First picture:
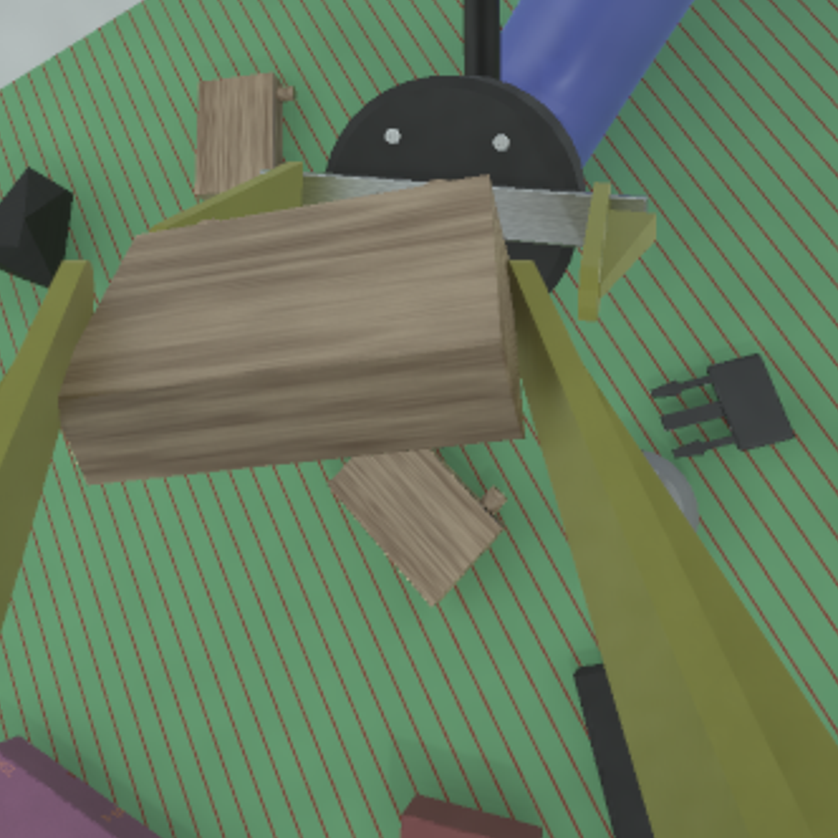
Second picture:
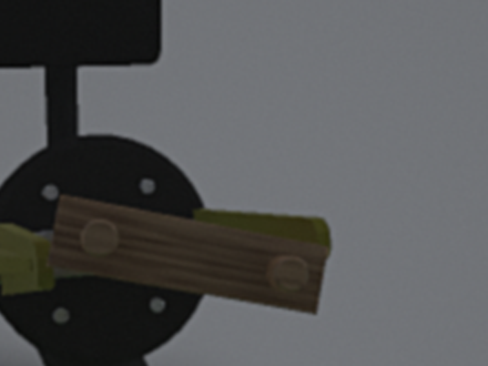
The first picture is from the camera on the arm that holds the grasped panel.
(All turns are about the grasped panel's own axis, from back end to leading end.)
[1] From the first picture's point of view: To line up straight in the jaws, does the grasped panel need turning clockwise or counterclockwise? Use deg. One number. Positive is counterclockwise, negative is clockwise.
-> -16
